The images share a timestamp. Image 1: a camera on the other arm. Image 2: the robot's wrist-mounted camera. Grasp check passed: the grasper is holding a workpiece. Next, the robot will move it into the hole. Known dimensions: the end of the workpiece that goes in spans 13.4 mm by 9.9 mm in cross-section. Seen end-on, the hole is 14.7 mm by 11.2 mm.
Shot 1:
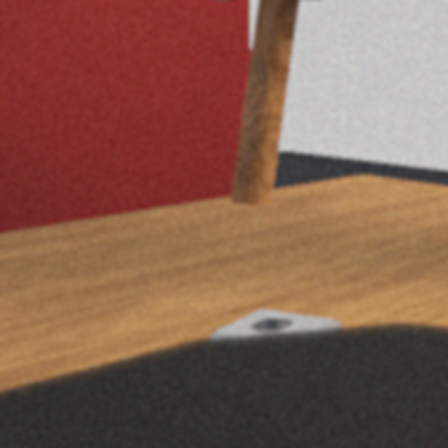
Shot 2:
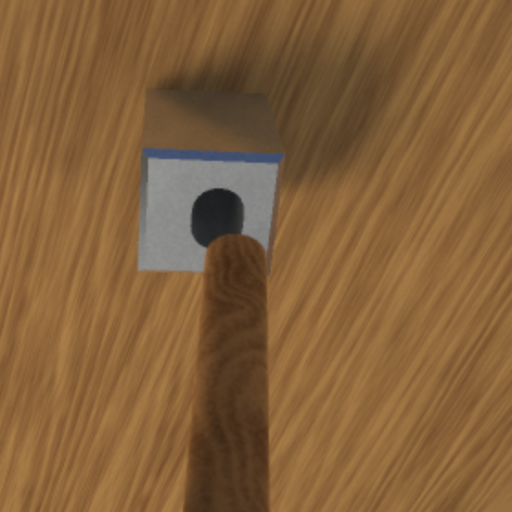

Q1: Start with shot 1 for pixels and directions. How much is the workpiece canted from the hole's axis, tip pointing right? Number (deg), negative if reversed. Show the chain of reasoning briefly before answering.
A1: Tip at (250,202)
50 mm back along its center line: (275,30)
If it were straight, that would be at (249,27)
The difference has a component of 25.5 px right
At about 3.56 px/mm, that's 25.5 / 3.56 = 7.2 mm
Its rear end leans asin(7.2 / 50) = 8° that way, so its tip points left
Answer: -8

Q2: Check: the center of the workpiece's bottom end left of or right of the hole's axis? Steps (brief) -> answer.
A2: Tip at (250,202), hole at (271,324)
Gap along the axis ≈ 39.5 mm
Pushed straight in, it lands at (251,335)
Its miss has a component of 19.9 px left
Scale that way ≈ 3.38 px/mm
Offset = 19.9 / 3.38 = 5.9 mm
Answer: Left

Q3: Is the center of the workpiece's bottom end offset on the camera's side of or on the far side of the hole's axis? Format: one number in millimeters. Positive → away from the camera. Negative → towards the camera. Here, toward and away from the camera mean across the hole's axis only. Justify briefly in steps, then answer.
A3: Shot 1: tip at (250,202), hole at (271,324)
Shot 2: tip at (235,267), hole at (217,219)
Let g be the gap along the axis, d the offset away from shot 1's camera, and s the offset to the right in shot 1
s ≈ -5.9 mm
In shot 1 it looks 34.8 mm out along the axis: 0.96 g + 0.29 d = 34.8
In shot 2 it looks 8.0 mm out along the axis: 0.47 g + 0.83 d + 0.31 s = 8.0
Solving: g = 39.4 mm, d = -10.5 mm
Answer: -10.5

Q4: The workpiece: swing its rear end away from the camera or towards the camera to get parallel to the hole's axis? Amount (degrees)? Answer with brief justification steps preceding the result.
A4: If it were straight, the workpiece would be seen about 80° from end-on
It's seen about 84° from end-on
Its rear end leans 84 - 80 = 4° away from the camera, so its tip points towards the camera
Answer: 4° towards
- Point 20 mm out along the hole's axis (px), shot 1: (271,260)
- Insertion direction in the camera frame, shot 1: [-0.01, 0.99, 0.14]
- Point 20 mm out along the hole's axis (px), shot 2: (223,267)
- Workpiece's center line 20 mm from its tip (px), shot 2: (231,354)
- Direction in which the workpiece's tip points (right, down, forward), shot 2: [0.09, -0.61, 0.78]
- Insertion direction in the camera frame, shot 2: [0.00, -0.50, 0.86]
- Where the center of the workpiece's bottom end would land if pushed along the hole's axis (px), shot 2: (220,168)

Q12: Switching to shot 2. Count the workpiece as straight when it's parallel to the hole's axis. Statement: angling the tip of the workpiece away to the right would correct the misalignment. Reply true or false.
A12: false
